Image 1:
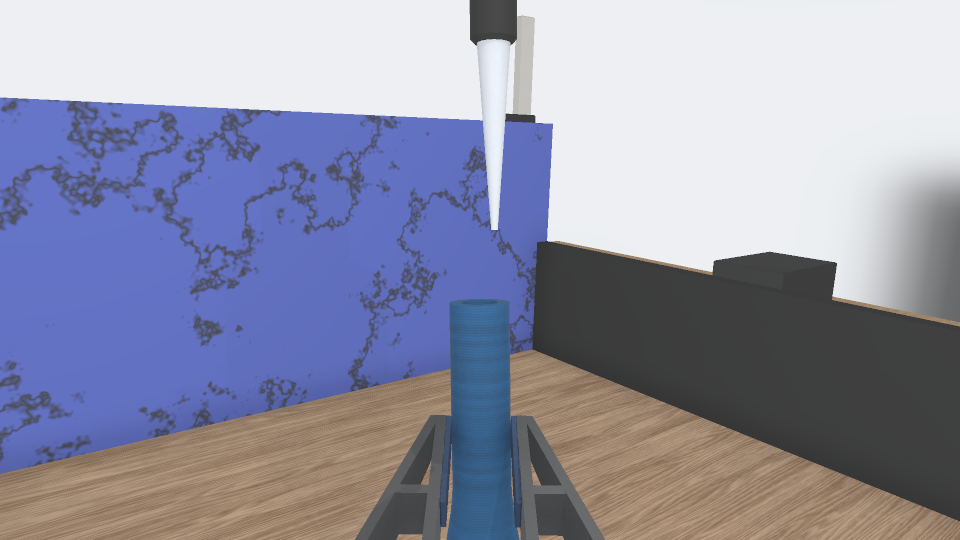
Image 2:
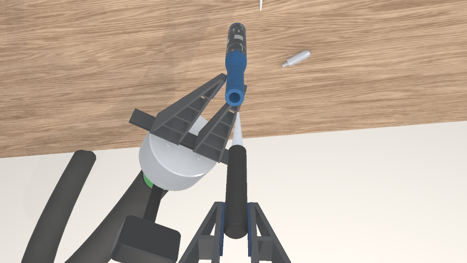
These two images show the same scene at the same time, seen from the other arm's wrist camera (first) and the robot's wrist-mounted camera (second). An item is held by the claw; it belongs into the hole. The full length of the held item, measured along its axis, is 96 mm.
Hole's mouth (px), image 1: [479, 302]
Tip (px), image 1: [494, 229]
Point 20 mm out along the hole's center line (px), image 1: [478, 214]
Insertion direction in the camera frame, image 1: [0.01, 1.00, 0.08]
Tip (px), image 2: [238, 112]
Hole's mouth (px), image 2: [234, 97]
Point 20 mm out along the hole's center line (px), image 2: [234, 112]
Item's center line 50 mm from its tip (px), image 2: [237, 161]
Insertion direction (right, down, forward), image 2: [0.02, -0.56, 0.83]
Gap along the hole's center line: 16.4 mm
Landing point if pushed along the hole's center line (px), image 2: [238, 101]
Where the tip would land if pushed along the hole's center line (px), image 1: [495, 302]

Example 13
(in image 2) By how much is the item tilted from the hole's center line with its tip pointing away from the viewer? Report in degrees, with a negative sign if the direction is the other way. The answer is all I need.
-1

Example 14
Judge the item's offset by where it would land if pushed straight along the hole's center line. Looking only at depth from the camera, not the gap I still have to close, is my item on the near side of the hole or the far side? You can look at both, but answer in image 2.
It's on the far side.

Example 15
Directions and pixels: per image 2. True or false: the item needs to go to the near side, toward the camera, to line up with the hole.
True
